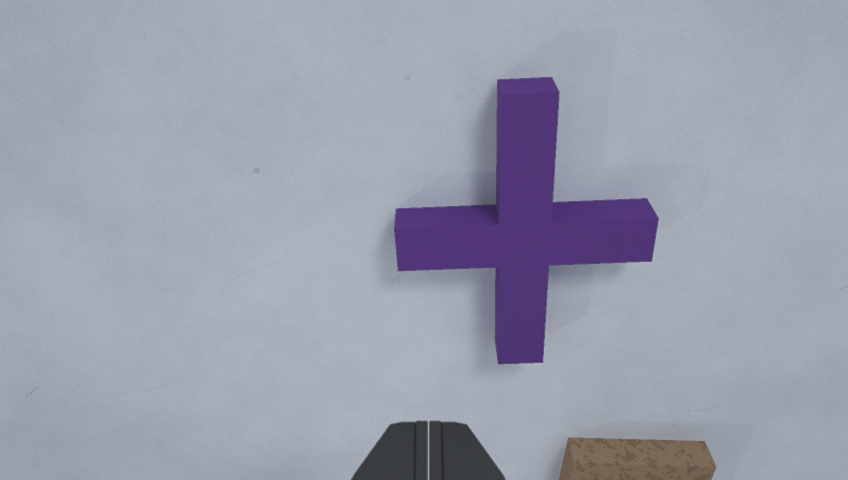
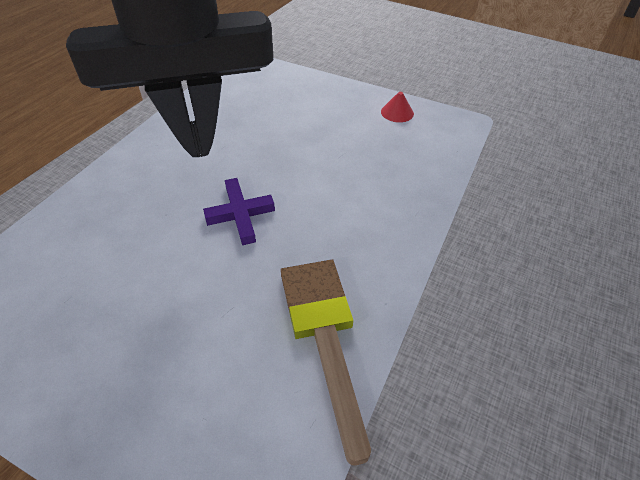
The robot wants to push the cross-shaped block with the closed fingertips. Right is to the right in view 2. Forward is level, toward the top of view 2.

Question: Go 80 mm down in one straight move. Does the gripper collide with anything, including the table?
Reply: Yes.
